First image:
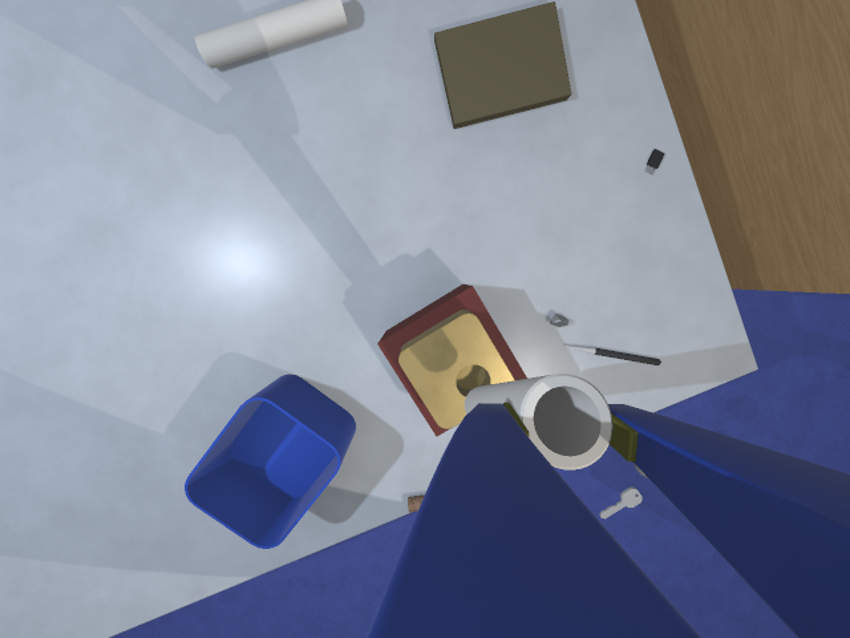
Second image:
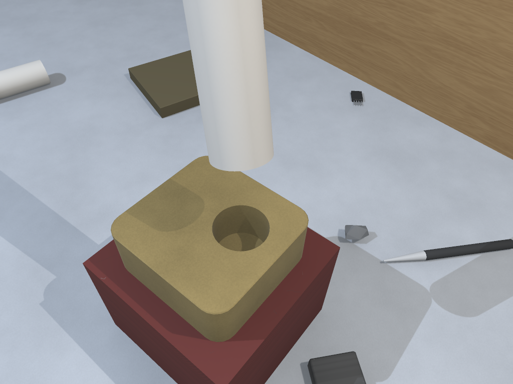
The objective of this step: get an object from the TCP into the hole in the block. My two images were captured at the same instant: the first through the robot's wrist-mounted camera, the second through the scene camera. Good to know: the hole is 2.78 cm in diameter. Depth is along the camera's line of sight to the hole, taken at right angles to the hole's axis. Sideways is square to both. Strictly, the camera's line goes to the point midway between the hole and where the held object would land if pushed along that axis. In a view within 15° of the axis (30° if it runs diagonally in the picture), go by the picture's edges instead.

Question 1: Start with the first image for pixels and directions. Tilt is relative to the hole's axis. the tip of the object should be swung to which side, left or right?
right

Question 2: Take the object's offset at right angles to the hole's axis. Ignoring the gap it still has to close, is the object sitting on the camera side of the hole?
No

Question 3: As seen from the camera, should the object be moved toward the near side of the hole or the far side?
near

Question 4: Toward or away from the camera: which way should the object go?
Toward the camera

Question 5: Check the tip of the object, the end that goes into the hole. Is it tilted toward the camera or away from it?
Away from it

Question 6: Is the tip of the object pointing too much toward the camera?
No

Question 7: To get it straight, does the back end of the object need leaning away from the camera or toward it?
Away from the camera
